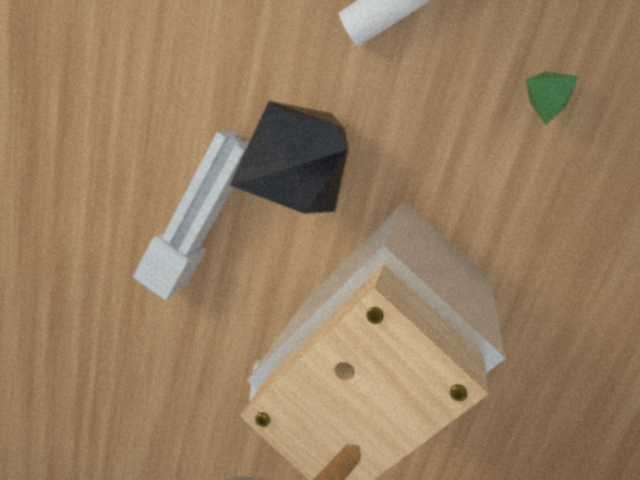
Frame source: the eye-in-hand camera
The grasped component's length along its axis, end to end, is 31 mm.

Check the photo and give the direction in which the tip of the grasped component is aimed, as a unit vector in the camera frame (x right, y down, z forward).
[0.53, -0.19, 0.83]
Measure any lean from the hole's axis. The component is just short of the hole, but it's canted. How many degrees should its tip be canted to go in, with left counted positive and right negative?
+18°
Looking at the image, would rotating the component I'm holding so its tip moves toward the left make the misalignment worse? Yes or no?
No
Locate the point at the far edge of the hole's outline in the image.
(341, 379)
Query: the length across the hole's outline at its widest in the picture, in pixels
21 px
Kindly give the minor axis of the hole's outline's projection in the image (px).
18 px
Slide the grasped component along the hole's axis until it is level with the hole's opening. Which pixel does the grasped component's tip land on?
(376, 376)
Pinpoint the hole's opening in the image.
(344, 371)
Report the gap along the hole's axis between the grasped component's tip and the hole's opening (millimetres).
30 mm
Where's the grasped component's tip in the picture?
(357, 447)
